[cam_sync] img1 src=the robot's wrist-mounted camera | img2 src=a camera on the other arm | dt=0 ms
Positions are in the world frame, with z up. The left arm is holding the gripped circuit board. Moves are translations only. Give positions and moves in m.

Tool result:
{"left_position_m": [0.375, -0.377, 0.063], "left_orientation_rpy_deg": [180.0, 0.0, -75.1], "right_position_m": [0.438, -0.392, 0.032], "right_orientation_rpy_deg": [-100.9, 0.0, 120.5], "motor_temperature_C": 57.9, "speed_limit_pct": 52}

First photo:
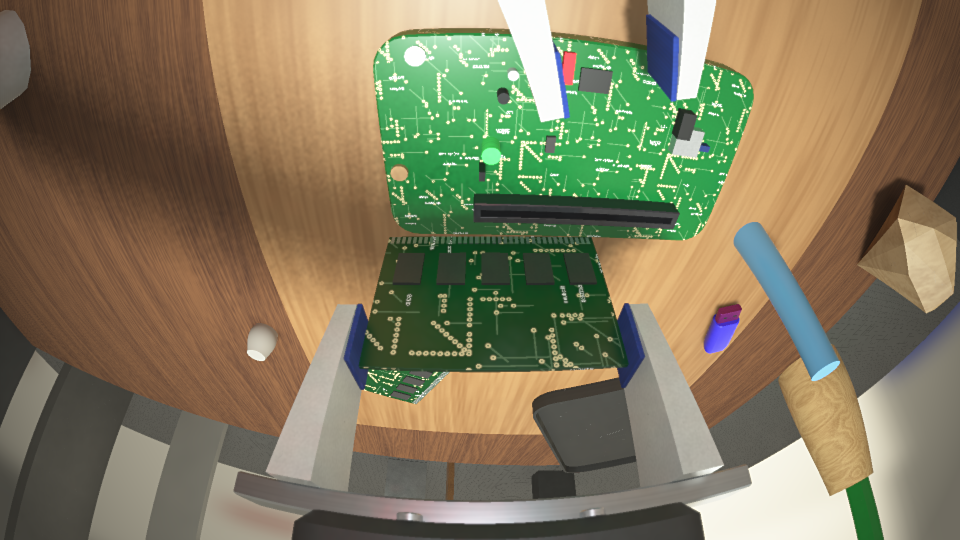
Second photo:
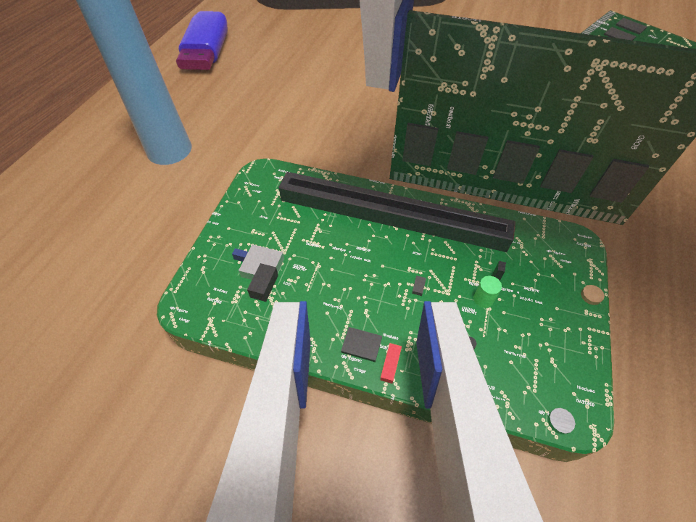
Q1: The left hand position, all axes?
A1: [0.375, -0.377, 0.063]

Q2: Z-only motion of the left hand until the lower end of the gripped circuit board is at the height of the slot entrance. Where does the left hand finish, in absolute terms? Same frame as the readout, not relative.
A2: [0.375, -0.377, 0.057]

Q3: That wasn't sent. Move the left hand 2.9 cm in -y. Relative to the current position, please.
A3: [0.000, -0.029, 0.000]
